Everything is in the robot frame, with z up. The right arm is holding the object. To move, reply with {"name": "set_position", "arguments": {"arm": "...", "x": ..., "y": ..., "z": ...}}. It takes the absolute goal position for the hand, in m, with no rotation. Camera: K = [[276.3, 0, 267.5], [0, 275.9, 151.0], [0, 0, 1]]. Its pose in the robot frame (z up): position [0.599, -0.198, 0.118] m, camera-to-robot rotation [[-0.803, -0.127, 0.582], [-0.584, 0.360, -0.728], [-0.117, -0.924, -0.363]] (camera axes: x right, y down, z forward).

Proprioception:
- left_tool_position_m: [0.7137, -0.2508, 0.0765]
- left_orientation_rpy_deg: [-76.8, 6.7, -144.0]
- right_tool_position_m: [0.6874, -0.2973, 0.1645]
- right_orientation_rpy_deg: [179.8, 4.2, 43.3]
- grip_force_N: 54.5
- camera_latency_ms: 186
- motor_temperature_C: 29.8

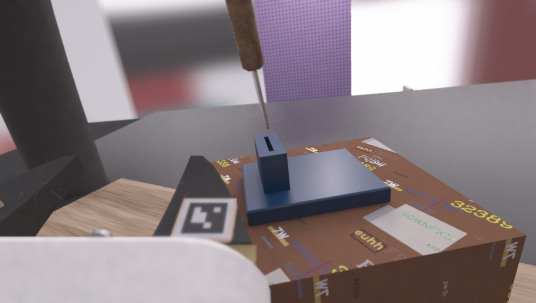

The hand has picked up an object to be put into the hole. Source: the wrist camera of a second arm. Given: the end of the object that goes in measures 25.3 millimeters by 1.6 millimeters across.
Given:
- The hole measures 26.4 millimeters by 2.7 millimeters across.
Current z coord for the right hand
0.1645
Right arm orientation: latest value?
[179.8, 4.2, 43.3]
